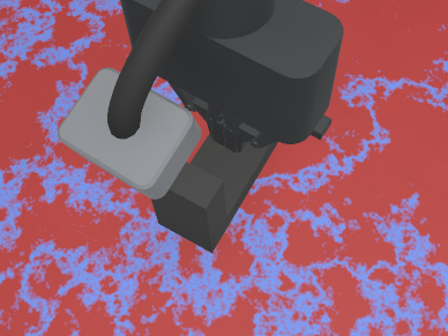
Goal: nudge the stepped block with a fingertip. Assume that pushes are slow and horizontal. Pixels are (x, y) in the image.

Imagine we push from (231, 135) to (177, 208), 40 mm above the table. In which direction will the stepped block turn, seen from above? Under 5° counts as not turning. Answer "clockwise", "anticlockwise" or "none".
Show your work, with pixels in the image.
In the image, it goes mostly down.
The center of mass is at (208, 183). Projected to the push's height, it's at (206, 168).
The push's line passes through the center of mass.
Pushing down, through the center of mass, slides it with almost no turn.
Answer: none
